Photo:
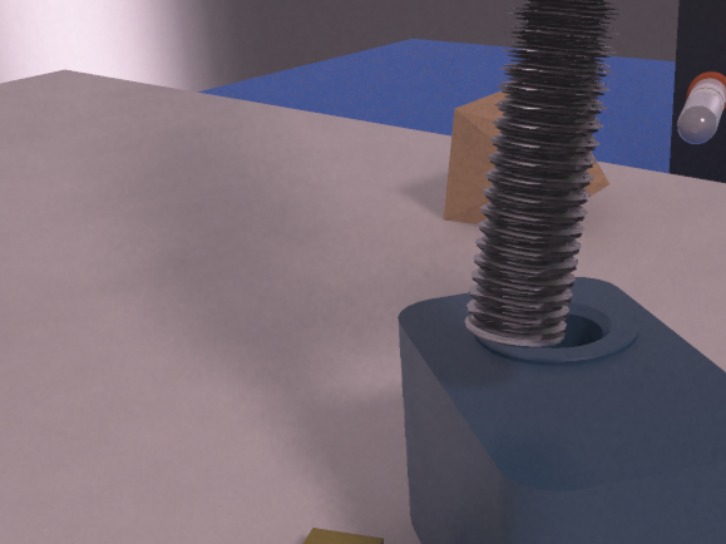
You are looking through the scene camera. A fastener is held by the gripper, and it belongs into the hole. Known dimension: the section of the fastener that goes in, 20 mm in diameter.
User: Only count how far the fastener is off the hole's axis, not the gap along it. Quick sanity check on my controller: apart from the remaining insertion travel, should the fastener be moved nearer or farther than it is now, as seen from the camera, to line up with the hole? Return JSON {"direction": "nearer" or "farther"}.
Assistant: {"direction": "farther"}
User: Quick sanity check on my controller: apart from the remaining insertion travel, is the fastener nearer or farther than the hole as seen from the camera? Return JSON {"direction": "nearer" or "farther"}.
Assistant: {"direction": "nearer"}
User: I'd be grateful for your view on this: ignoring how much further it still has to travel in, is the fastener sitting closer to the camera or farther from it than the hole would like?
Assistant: closer
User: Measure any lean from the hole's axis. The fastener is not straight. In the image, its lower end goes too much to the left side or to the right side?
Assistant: left
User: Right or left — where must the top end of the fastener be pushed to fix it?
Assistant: It must be pushed to the left.
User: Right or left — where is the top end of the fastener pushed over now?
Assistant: It is pushed over to the right.
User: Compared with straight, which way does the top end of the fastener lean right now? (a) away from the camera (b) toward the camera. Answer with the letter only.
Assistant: a
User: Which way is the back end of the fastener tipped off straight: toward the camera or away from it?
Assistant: The back end is tipped away from the camera.
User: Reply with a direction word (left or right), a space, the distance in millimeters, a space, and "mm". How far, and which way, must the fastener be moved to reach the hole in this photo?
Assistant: right 8 mm
